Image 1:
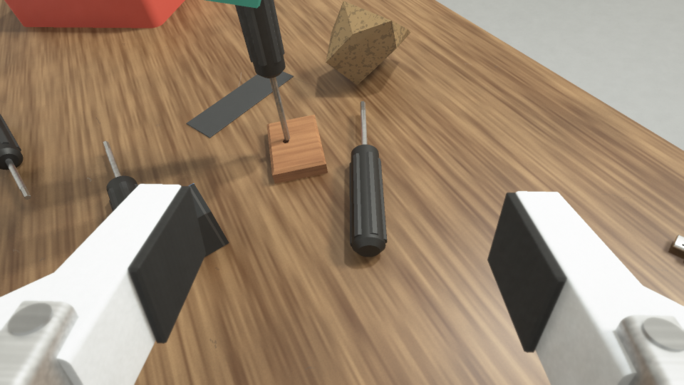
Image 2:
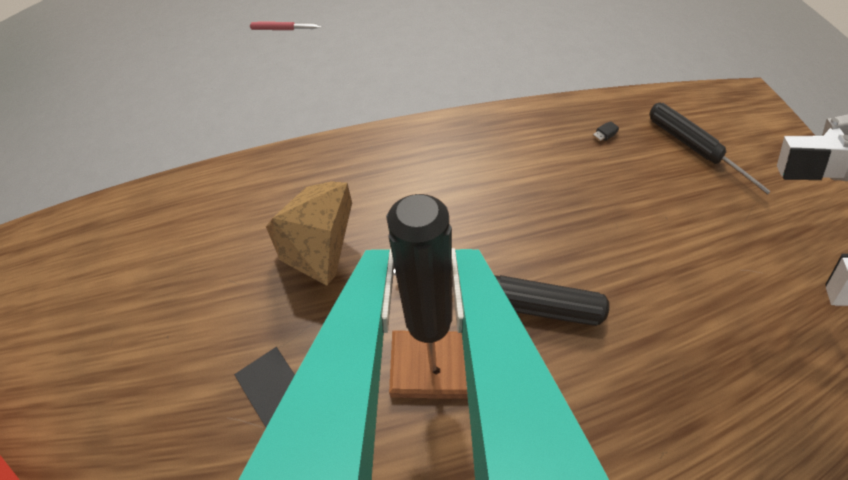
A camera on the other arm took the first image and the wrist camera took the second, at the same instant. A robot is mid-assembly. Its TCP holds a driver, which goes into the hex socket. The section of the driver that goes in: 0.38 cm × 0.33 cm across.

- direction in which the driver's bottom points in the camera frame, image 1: [0.09, 0.68, 0.73]
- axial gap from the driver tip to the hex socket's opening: 0.2 mm
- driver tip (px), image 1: (287,138)
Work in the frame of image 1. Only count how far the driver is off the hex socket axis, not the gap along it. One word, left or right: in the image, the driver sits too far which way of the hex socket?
right
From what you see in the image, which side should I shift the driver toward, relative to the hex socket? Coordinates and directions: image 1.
The left
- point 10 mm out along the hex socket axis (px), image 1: (282,129)
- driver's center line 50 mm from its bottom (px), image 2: (428,325)
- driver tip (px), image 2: (433,368)
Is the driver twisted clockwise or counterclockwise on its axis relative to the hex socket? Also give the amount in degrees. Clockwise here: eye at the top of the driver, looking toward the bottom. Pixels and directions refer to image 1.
Hard to tell from this view: somewhere between 16 deg clockwise and 17 deg counterclockwise. A closer look or another angle would help.
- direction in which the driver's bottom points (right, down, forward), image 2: [0.05, 0.59, 0.80]
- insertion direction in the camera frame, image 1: [0.10, 0.64, 0.76]
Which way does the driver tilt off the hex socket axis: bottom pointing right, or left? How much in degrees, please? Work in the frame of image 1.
left, 1 deg
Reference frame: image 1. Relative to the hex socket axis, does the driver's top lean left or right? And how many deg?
right, 1 deg
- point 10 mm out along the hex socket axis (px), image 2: (436,363)
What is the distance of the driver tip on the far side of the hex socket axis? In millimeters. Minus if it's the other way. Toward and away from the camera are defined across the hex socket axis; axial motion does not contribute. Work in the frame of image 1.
1.4
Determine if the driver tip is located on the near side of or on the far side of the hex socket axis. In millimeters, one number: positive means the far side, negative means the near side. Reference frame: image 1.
1.4
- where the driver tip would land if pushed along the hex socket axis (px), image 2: (433,368)
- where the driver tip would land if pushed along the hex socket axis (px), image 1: (287,139)
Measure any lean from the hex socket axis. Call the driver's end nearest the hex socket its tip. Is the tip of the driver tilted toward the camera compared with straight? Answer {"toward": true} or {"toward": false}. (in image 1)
{"toward": true}
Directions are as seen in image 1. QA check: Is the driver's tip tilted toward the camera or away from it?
The tip is tilted 3° toward the camera.
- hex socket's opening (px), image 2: (436,370)
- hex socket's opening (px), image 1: (286,141)
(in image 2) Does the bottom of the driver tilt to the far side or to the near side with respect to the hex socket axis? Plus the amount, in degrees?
near side, 1 deg
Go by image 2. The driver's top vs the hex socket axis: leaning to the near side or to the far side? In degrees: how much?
far side, 1 deg
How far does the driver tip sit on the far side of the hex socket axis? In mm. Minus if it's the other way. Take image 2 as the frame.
1.1
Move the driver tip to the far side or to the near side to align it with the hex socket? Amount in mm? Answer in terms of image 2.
near side, 1.1 mm
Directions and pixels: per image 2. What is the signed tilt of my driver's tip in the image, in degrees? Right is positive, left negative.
3°
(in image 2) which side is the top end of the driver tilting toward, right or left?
left
